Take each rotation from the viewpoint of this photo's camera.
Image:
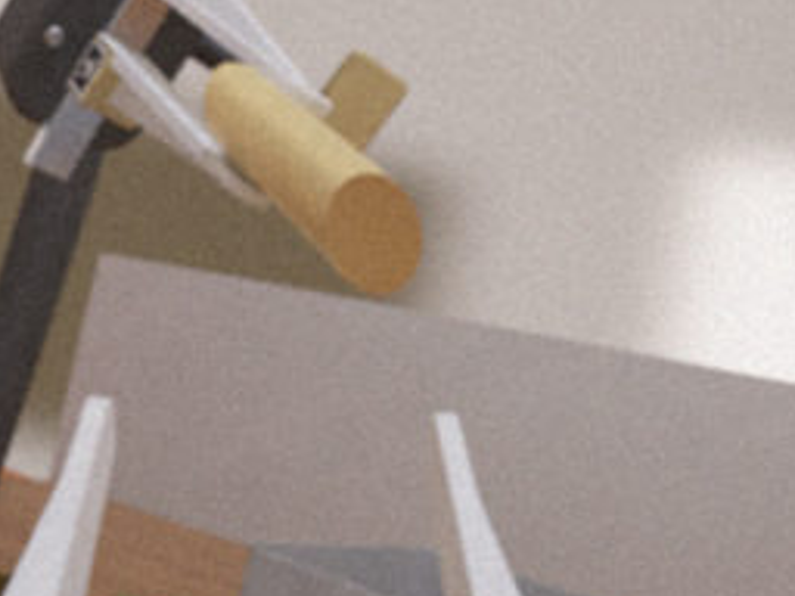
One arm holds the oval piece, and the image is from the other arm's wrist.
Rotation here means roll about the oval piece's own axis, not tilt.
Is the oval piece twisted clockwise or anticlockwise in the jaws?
Clockwise
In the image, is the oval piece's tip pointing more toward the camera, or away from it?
Toward
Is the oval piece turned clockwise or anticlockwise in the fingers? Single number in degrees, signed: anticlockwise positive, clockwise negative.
-26
